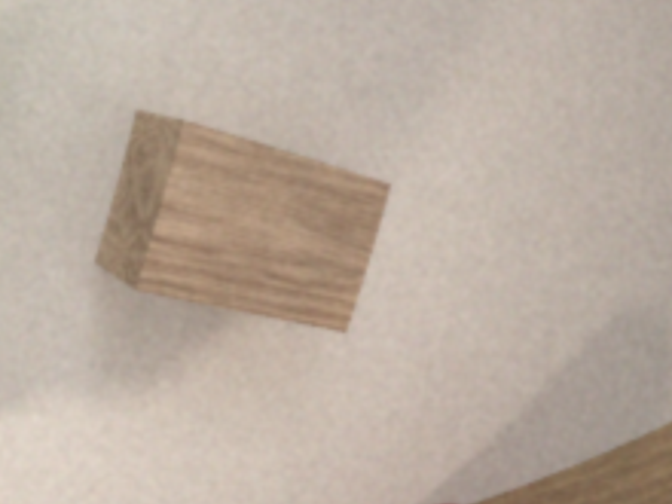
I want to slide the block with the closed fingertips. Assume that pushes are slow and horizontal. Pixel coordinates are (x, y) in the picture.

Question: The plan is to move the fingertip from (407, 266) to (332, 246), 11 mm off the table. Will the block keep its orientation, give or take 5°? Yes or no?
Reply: Yes
